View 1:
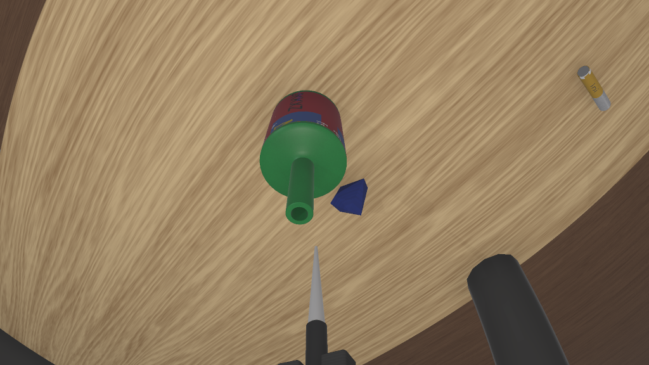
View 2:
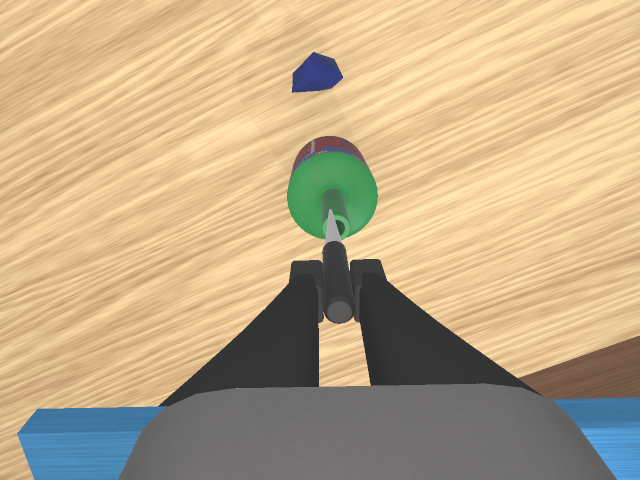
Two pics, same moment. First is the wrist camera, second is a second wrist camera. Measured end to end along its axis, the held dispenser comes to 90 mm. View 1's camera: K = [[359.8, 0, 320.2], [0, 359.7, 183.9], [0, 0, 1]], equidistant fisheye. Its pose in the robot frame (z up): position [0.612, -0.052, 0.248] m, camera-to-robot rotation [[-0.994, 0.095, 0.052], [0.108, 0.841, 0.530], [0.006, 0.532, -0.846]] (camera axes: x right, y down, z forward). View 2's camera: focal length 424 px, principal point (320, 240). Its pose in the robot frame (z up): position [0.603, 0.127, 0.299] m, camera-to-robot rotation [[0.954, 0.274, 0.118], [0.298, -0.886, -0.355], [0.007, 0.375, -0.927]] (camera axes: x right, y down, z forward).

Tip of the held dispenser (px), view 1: (316, 247)
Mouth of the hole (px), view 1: (299, 214)
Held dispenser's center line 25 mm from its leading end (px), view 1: (316, 283)
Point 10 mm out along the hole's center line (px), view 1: (298, 226)
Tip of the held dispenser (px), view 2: (330, 210)
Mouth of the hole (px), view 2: (336, 228)
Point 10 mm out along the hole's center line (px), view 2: (337, 235)
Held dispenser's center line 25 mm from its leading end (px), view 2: (332, 229)
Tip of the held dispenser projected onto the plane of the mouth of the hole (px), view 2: (329, 202)
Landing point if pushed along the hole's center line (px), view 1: (316, 230)

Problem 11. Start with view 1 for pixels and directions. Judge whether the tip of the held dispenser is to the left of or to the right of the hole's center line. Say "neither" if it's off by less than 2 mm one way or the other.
Right

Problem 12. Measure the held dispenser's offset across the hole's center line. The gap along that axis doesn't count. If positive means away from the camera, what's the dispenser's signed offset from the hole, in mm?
+10.8 mm

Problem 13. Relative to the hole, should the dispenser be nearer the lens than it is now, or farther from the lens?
Nearer
